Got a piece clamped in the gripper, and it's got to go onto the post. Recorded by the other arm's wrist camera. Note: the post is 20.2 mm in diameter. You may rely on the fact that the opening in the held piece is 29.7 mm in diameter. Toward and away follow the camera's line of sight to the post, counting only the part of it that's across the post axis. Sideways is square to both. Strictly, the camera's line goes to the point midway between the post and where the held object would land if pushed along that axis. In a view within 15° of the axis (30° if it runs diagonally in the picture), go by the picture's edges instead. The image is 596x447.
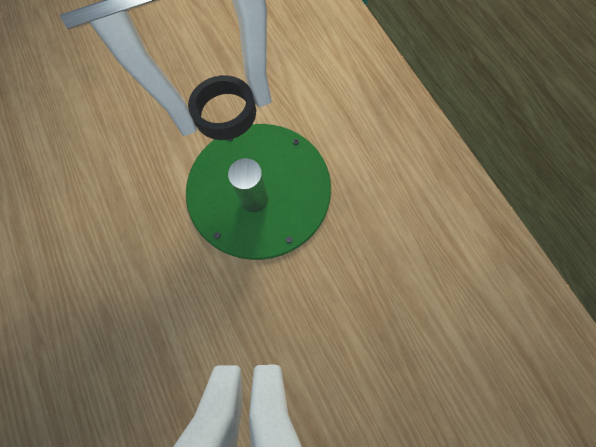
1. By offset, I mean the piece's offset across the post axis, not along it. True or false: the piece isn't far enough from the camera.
False
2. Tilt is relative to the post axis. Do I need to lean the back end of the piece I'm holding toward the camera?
Yes.
